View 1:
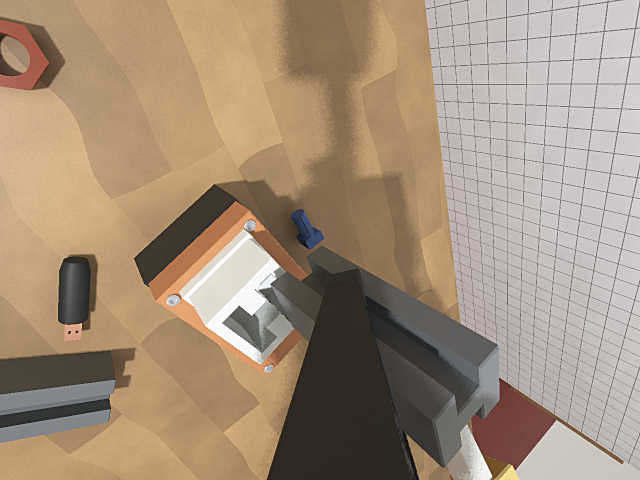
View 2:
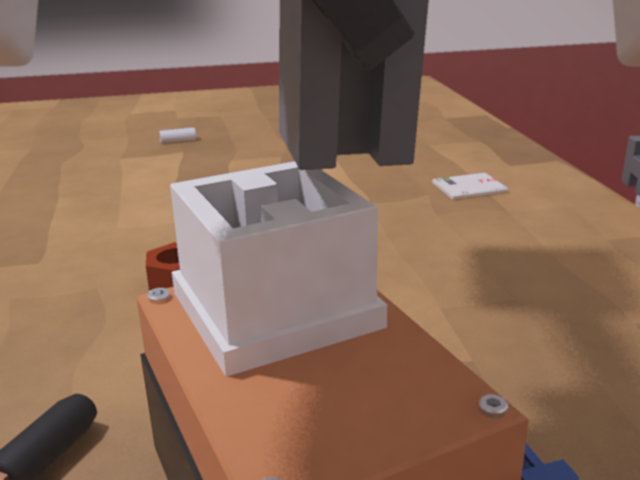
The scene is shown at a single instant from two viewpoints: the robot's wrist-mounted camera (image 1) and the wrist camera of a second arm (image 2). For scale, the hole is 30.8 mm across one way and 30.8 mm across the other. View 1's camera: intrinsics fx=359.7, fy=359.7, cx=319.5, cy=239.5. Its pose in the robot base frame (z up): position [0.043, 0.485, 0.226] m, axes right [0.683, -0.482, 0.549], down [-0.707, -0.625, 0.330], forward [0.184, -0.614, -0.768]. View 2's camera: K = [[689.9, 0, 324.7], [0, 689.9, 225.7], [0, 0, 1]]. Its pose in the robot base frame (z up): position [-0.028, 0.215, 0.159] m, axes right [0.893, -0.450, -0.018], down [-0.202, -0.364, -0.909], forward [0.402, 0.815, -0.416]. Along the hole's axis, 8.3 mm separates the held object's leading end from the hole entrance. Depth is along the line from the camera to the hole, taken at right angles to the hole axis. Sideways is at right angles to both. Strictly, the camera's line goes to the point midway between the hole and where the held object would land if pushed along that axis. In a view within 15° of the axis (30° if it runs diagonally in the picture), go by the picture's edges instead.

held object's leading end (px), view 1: x=306, y=286
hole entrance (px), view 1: x=266, y=314
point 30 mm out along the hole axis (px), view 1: x=298, y=350
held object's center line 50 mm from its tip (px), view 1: x=383, y=344
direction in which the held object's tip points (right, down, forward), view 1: [-0.59, -0.32, 0.74]
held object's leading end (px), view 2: x=342, y=148
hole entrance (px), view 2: x=269, y=194
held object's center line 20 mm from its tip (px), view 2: x=346, y=74
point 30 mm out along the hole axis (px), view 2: x=262, y=78
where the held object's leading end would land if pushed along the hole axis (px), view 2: x=342, y=178
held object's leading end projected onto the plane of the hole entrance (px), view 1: x=297, y=279

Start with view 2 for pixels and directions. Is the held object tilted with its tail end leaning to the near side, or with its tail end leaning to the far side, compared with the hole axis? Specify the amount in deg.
near side, 1°

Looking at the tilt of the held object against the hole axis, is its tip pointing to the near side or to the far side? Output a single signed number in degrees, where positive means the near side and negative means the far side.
-1

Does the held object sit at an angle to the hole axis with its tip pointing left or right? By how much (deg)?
left, 3°

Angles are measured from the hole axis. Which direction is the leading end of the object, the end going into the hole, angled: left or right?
left

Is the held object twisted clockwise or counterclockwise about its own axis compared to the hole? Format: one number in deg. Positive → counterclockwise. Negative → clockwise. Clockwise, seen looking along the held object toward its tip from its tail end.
-14

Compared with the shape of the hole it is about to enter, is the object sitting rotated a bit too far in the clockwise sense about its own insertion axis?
Yes

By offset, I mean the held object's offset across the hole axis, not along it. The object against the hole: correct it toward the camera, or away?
toward the camera

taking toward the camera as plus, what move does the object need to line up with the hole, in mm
+10 mm
